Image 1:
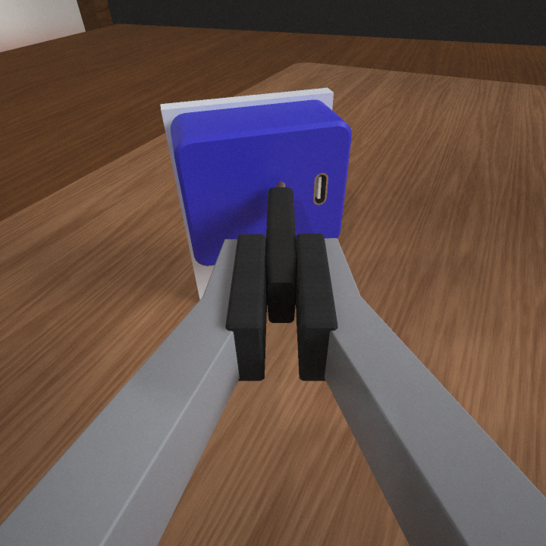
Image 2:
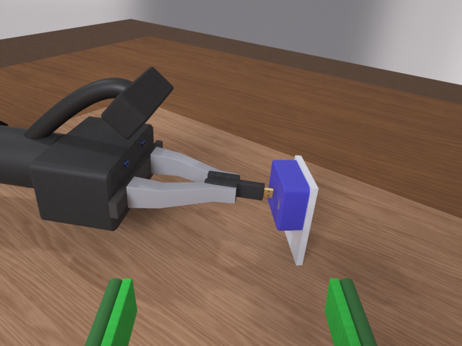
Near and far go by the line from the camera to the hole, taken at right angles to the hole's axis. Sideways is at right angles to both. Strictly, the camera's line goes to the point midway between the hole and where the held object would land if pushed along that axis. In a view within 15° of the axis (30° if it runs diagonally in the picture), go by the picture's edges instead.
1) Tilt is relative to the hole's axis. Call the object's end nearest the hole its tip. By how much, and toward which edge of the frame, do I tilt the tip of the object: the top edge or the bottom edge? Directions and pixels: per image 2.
9° toward the top edge
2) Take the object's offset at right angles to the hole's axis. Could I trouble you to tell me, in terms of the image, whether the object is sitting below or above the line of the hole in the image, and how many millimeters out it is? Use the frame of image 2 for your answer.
Above, 8 mm
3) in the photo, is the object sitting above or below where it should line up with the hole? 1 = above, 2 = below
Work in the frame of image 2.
1
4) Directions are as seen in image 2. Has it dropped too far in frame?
No
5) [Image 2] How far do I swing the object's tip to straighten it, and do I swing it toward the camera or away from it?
13°, away from the camera
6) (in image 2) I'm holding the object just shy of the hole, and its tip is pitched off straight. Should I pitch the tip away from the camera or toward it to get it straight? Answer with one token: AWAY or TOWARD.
AWAY
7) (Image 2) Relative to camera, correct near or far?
Near
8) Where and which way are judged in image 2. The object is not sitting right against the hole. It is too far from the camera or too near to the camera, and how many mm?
Too far from the camera, by 9 mm.
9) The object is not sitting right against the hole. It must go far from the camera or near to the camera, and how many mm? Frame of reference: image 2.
Near to the camera, by 9 mm.
